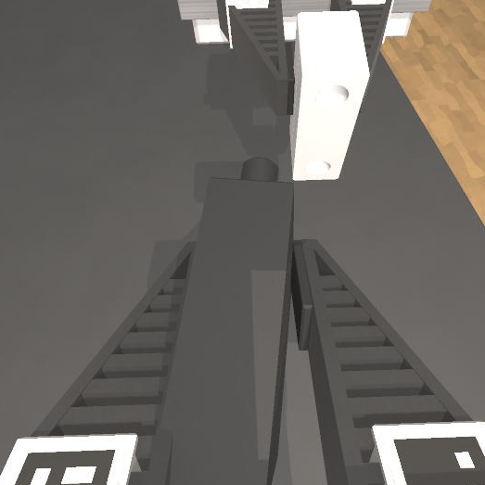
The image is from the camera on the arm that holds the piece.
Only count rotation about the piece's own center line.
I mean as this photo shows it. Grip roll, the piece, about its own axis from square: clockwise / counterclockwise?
counterclockwise

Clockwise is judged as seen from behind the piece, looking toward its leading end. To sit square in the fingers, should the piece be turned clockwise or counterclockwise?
clockwise
